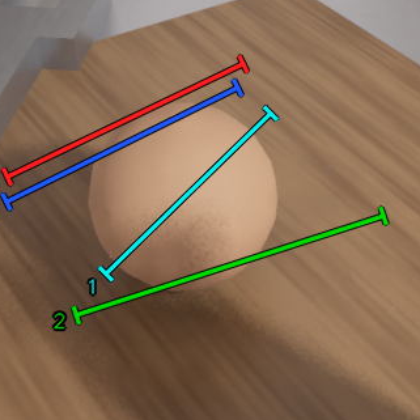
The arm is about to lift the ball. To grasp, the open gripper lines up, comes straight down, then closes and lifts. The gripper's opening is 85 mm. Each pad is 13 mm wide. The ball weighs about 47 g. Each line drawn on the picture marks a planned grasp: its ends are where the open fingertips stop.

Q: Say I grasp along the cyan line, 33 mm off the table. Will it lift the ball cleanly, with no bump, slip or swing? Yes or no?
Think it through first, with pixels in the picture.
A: Open fingertips: (105, 273) and (270, 113)
Way in: clear.
The fingers overlap it by 20 mm from their tips.
Width at the pads: 50 mm
Once gripped, the pads press on it about 10° from head-on.
Weight: about 47 g
Center of mass: (183, 197), 5 mm horizontally from the middle of where it's gripped
The pads can hold that.
Answer: Yes
